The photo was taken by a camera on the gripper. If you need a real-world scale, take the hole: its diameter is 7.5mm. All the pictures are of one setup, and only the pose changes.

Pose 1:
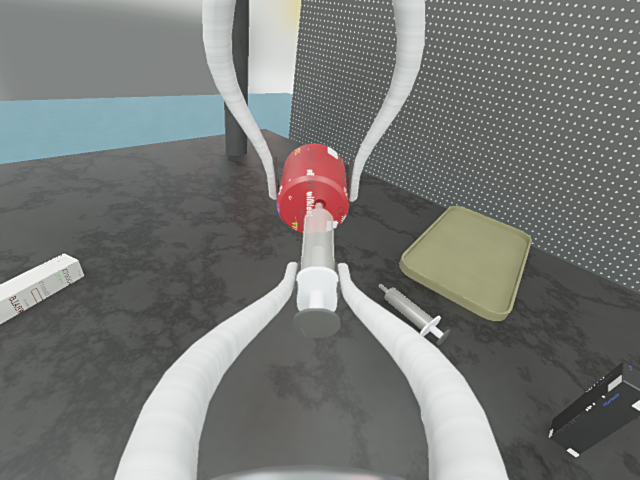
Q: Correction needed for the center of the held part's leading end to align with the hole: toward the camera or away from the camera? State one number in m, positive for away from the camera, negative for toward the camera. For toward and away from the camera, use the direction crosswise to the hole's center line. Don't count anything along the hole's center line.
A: +0.0001

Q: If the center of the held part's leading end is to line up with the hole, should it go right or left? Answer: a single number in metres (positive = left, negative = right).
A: -0.0005
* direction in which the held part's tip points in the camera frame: [0.01, -0.66, 0.75]

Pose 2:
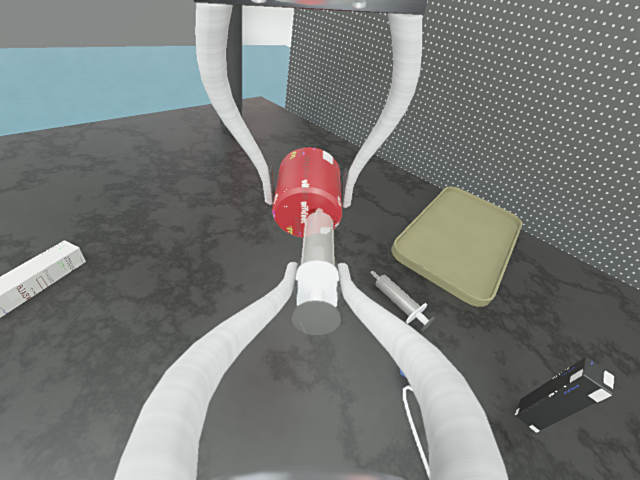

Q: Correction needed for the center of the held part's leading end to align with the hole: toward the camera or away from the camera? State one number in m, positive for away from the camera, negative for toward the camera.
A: +0.0040

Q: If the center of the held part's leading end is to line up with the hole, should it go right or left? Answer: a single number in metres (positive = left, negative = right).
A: +0.0033
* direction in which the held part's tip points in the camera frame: [0.01, -0.59, 0.81]

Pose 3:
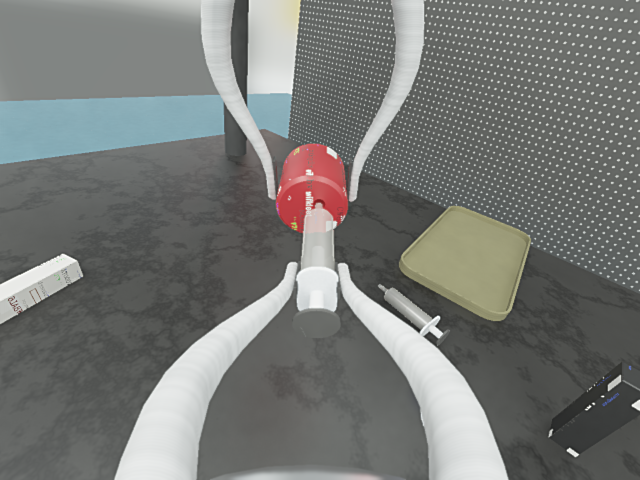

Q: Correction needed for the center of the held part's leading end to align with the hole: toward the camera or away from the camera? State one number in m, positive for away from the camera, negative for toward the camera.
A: 0.0000

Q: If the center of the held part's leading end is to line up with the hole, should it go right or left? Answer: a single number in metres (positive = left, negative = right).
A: 0.0000
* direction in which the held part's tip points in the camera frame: [0.01, -0.66, 0.75]

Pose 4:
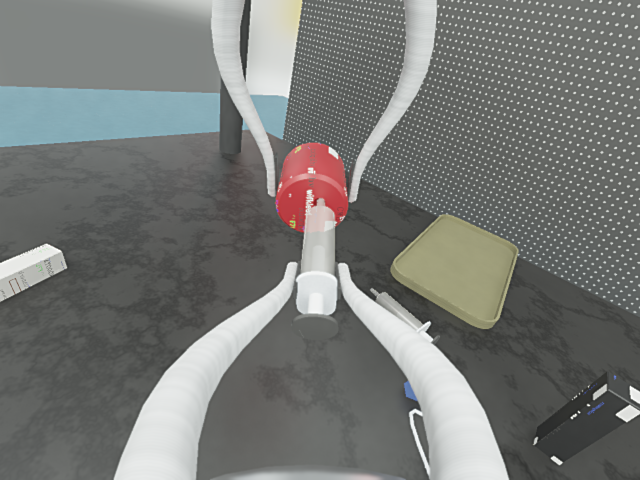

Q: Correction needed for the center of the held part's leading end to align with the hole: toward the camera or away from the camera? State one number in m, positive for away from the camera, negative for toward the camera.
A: +0.0021

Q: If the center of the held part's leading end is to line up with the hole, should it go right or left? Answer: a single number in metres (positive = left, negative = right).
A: +0.0010
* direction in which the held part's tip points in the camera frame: [0.03, -0.71, 0.70]

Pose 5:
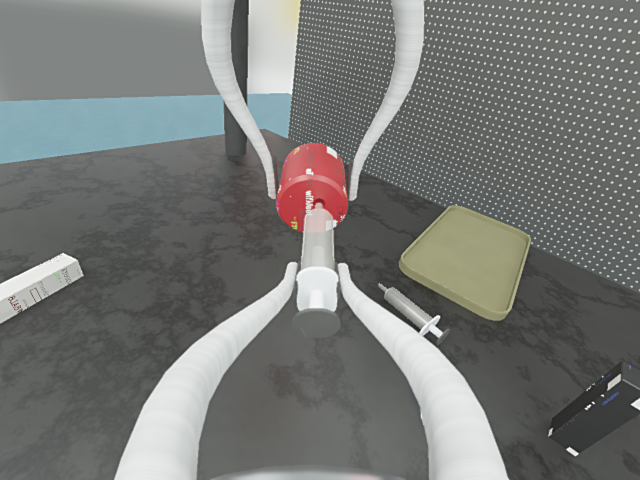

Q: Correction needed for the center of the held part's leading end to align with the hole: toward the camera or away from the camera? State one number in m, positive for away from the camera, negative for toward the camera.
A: -0.0002

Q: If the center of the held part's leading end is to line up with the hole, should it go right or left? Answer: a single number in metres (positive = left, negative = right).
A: 0.0000
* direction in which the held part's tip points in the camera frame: [0.01, -0.66, 0.75]

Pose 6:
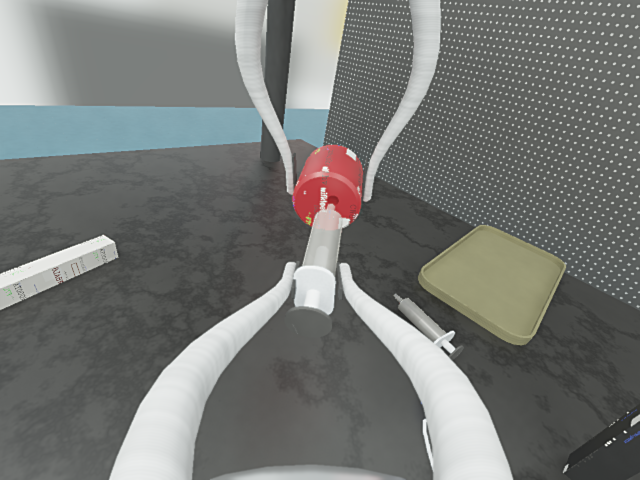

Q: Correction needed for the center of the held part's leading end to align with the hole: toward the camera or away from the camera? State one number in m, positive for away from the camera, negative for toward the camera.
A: +0.0014
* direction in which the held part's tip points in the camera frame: [0.14, -0.65, 0.75]

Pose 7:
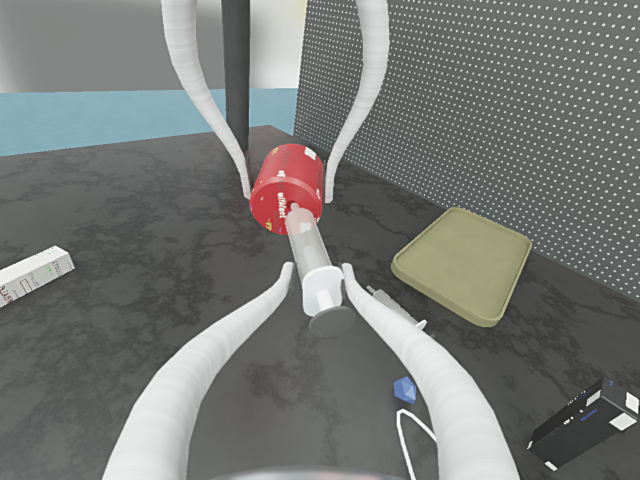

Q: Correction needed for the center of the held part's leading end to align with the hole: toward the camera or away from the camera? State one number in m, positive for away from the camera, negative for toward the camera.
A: +0.0013

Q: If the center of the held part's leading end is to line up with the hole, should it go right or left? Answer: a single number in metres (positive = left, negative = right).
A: +0.0015
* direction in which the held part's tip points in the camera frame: [-0.25, -0.66, 0.71]

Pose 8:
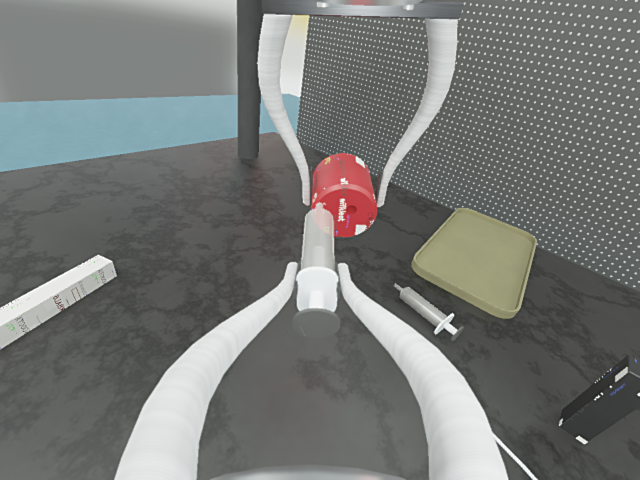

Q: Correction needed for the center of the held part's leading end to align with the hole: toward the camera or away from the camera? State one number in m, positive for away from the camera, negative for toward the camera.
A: +0.0140

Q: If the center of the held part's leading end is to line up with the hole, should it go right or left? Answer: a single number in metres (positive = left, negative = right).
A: -0.0198
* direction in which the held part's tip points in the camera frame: [0.02, -0.66, 0.75]
